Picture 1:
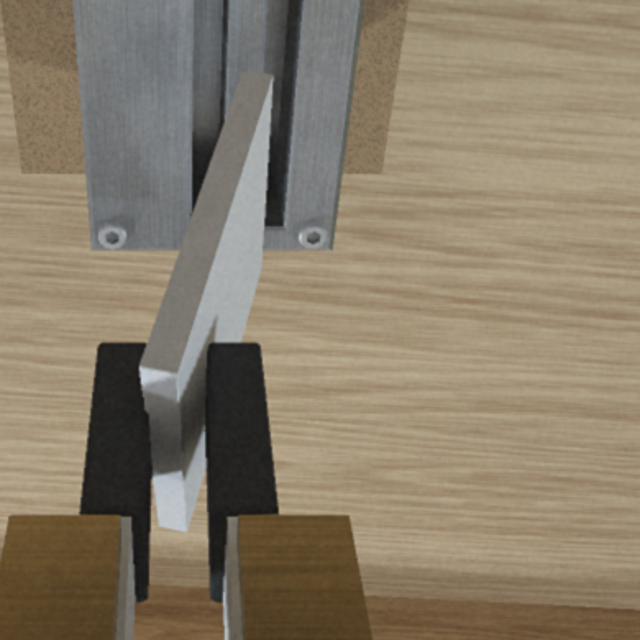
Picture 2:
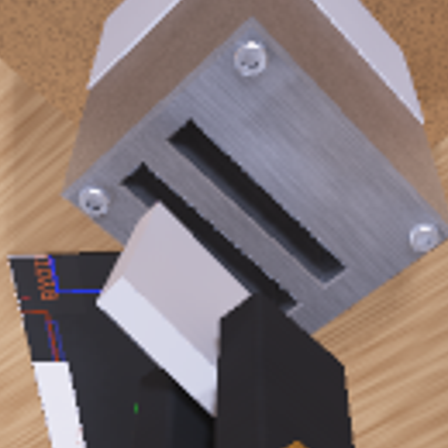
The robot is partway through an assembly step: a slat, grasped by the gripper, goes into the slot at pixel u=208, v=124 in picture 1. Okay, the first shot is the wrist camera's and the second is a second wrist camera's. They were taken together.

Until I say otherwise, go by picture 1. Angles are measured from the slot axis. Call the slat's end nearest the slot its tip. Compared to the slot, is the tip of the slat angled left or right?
Right.

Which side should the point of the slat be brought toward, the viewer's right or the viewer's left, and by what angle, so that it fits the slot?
The viewer's left, 17°

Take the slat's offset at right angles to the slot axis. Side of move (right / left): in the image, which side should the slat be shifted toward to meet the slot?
Left

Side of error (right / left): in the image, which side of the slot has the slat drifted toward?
Right

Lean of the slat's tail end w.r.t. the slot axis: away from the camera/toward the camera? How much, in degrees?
Away, 14 degrees
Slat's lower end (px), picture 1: (253, 180)
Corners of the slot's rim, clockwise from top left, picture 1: (193, 0), (229, 0), (221, 228), (191, 228)
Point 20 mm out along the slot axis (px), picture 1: (211, 167)
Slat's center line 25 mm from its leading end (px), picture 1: (223, 275)
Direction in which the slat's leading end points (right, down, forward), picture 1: [0.25, -0.81, 0.53]
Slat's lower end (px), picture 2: (234, 297)
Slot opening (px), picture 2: (261, 209)
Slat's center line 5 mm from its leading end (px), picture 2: (234, 303)
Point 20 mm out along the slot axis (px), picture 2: (263, 260)
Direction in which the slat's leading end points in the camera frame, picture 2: [0.00, -0.33, 0.94]
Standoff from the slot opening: 25 mm
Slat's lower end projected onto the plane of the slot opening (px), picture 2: (235, 230)
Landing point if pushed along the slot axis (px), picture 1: (246, 123)

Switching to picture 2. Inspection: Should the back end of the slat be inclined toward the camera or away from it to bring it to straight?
The back end should be inclined 21° away from the camera.

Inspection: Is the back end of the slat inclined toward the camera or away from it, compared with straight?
The back end is inclined 21° toward the camera.
